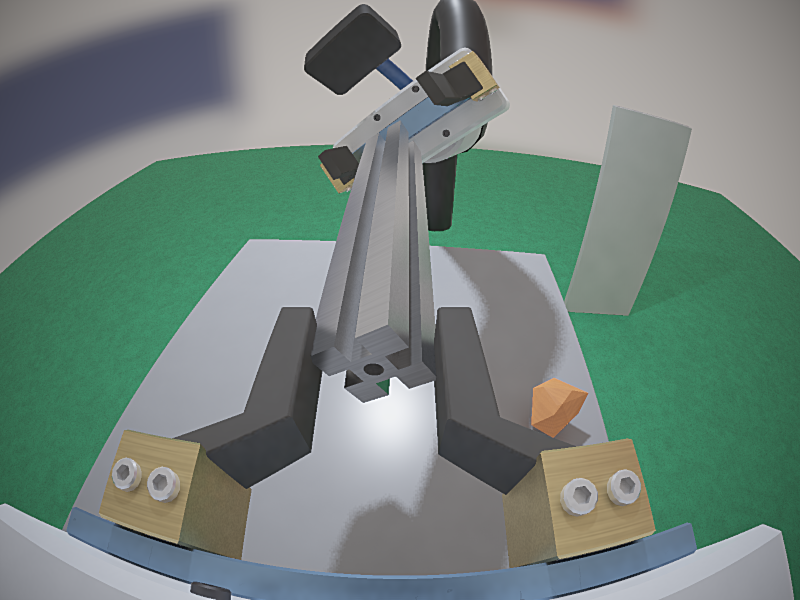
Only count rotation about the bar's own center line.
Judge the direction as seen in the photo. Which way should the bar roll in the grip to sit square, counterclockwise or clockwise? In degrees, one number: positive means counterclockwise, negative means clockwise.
-32

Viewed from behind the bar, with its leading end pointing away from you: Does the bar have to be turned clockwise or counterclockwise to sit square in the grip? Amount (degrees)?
Clockwise, 32°

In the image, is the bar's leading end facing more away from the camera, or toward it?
Away

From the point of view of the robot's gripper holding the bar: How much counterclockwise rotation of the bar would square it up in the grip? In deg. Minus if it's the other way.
-32
